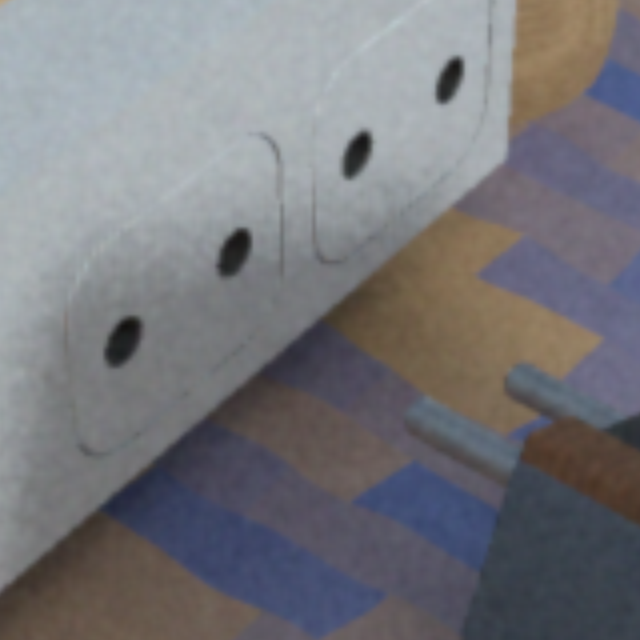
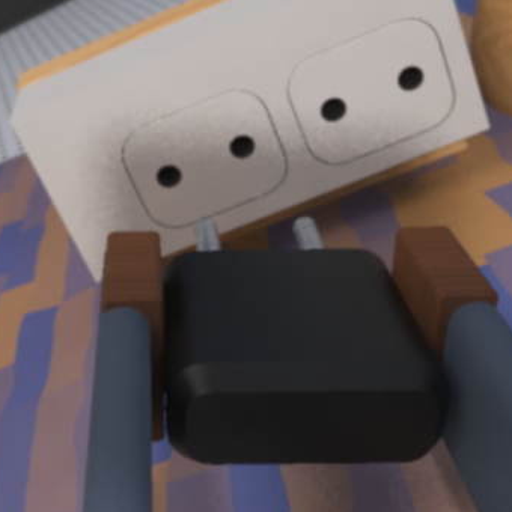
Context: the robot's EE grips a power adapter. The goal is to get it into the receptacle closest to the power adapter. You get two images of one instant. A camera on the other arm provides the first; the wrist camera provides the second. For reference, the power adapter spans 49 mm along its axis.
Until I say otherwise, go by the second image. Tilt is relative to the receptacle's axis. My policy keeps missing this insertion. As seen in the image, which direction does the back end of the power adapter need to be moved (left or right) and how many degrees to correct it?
Right, 2.7 degrees

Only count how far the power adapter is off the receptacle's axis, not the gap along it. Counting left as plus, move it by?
5.6 mm

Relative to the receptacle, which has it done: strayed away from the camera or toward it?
toward

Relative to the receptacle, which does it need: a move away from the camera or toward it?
away

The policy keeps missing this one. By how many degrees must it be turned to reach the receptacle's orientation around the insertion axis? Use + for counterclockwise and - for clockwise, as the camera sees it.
22.1°

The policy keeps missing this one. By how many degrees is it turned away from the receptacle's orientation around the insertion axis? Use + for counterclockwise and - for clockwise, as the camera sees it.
-22.1°

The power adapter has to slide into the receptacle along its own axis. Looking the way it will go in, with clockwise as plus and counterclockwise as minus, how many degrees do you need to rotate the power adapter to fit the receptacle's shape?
-22.1°
